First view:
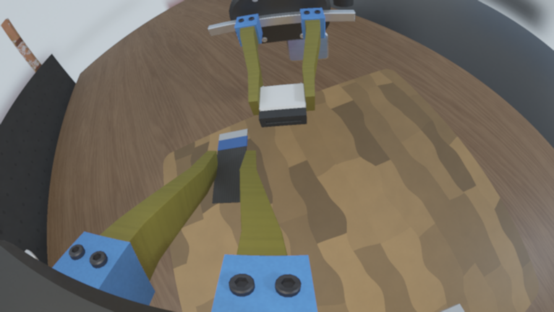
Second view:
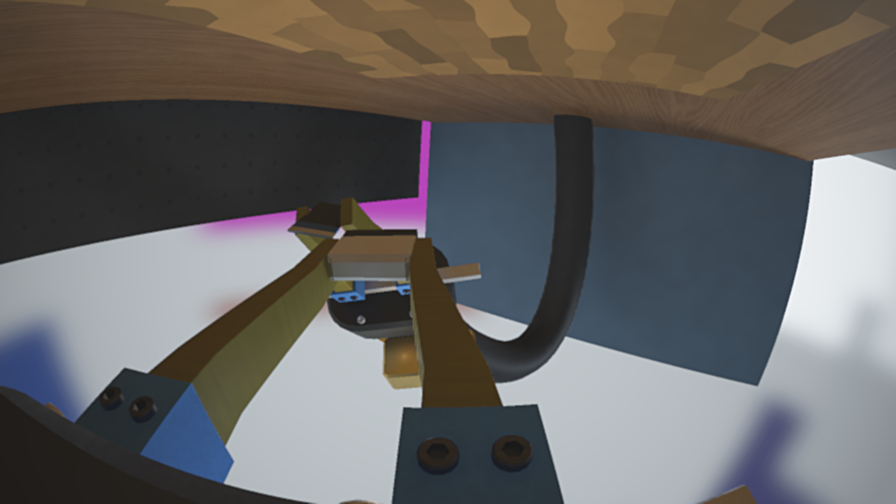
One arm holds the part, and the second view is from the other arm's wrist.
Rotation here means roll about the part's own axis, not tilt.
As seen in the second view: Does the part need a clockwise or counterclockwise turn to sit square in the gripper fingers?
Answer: counterclockwise

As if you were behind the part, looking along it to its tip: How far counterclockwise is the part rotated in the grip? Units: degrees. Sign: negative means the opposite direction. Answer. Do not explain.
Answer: 19

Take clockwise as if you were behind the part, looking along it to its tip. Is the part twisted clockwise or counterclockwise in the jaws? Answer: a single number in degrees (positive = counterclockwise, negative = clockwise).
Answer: 19
